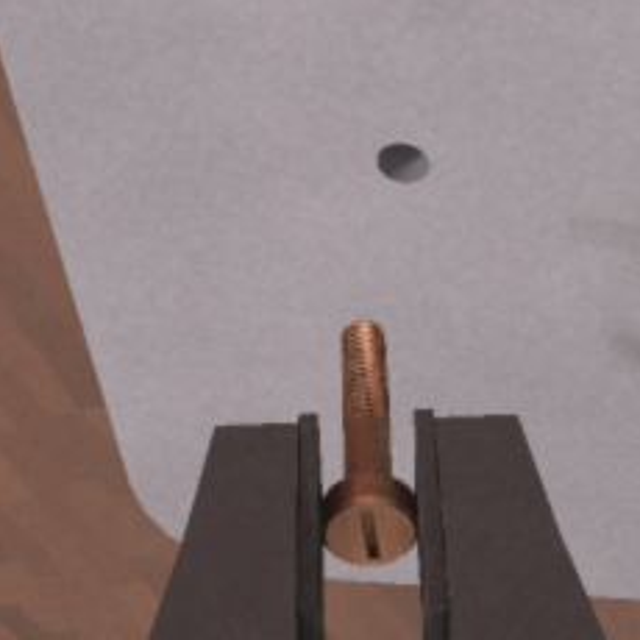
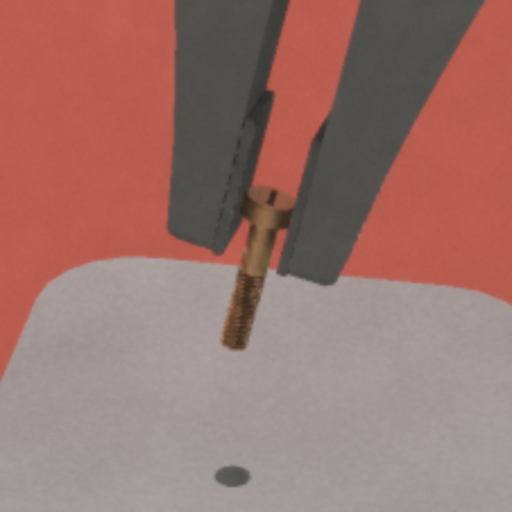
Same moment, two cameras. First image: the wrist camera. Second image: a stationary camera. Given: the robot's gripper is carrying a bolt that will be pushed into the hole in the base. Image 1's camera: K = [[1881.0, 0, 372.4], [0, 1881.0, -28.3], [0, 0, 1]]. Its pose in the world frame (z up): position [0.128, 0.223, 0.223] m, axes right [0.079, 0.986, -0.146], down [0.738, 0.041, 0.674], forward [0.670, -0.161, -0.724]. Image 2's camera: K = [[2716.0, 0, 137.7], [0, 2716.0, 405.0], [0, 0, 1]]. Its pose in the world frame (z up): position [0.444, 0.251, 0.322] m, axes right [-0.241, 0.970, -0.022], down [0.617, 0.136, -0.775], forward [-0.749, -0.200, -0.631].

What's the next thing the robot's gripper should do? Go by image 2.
Swing the bolt's back end 12° left and 5° toward the camera, pivoting on its tip. Then push it straight in.
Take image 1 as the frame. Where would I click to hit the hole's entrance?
(403,163)
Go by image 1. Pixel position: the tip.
(363,336)
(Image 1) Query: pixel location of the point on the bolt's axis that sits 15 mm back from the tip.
(369,507)
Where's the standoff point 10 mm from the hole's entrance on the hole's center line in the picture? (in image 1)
(382,263)
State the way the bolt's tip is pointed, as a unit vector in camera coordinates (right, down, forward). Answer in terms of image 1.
[-0.03, -0.50, 0.87]
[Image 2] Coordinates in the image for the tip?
(233,344)
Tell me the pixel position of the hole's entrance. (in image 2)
(232,476)
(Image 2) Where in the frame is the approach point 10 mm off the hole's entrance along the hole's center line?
(234,398)
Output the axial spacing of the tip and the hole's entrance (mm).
17 mm
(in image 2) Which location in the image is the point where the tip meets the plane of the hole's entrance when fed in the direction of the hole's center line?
(230,476)
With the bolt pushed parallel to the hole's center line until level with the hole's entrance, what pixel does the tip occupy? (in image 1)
(400,163)
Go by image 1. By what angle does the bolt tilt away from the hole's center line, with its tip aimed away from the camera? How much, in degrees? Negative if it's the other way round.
9
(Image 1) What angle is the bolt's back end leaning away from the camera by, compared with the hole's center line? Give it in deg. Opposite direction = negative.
-9
